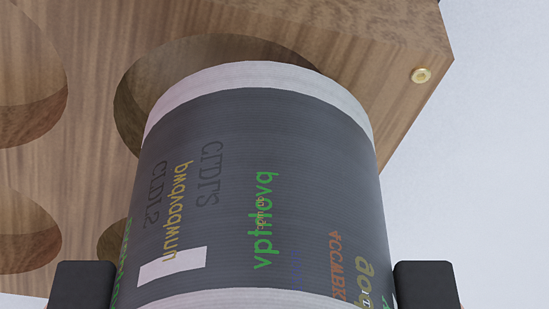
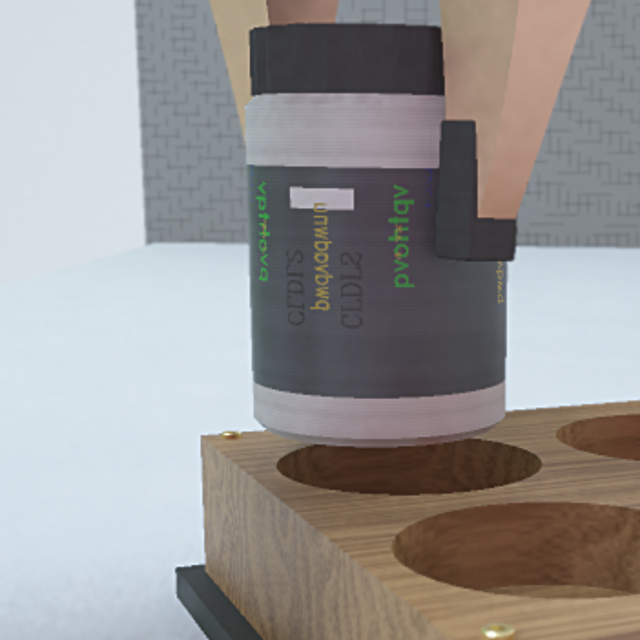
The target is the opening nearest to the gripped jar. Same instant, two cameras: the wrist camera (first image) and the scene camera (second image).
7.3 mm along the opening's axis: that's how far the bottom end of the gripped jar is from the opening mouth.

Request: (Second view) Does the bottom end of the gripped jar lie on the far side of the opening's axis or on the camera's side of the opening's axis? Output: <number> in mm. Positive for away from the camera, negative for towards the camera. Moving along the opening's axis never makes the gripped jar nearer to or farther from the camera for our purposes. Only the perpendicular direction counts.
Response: 5.2
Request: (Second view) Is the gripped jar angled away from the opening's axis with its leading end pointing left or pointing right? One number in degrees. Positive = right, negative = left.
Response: -0.1
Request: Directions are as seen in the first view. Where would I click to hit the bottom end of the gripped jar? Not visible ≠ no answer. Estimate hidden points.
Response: [259, 141]
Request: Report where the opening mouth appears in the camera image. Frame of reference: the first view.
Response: [227, 123]
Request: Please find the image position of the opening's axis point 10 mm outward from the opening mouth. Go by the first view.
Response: [225, 155]
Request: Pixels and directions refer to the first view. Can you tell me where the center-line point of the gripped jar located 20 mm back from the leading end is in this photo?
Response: [257, 212]
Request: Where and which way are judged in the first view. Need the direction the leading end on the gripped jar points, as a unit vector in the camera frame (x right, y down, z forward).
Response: [0.00, -0.75, 0.66]
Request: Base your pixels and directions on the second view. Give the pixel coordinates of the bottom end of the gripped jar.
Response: [380, 422]
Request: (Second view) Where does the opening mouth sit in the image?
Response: [410, 462]
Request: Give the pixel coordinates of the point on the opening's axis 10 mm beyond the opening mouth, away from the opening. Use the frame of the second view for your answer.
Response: [410, 413]
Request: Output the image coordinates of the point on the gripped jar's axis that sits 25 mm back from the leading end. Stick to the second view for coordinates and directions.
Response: [379, 300]
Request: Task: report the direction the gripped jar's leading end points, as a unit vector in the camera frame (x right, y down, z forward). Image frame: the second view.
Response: [-0.02, 0.98, 0.21]
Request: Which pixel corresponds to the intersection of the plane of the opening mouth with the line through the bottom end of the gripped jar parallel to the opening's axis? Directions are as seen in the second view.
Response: [381, 456]
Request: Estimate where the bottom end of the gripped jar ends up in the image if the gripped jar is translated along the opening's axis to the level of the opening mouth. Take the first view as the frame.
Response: [259, 118]
